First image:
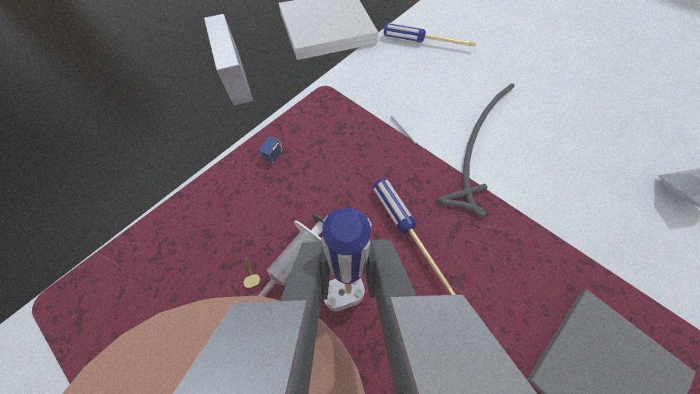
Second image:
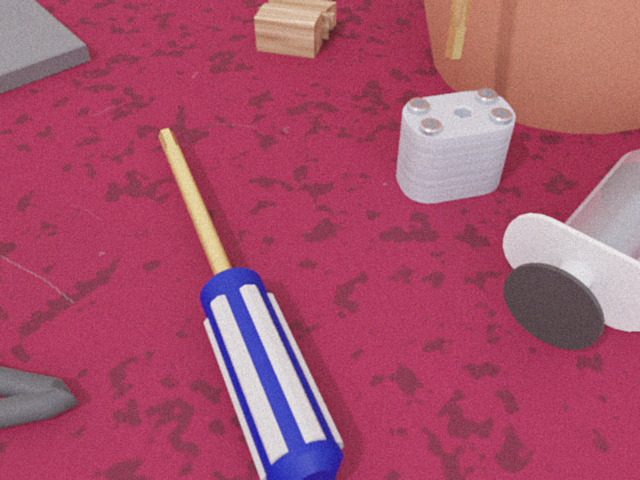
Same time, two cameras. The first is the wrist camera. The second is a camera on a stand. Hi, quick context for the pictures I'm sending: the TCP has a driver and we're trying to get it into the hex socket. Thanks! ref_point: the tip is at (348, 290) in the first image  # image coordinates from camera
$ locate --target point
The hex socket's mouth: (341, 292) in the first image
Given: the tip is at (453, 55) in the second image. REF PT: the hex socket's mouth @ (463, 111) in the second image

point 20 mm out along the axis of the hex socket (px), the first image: (340, 287)
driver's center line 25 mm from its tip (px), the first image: (348, 284)
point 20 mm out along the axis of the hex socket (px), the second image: (474, 51)
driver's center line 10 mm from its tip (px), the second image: (458, 23)
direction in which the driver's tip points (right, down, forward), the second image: [0.00, 0.70, 0.72]
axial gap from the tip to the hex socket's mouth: 17 mm
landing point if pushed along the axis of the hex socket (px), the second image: (444, 107)
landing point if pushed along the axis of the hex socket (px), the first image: (348, 294)

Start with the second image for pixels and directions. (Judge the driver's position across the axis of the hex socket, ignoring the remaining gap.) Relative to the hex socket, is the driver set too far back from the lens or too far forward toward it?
Too far back from the lens, 1 mm.

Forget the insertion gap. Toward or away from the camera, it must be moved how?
Toward the camera

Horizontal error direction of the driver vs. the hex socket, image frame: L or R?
L

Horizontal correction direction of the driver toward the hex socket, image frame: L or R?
R
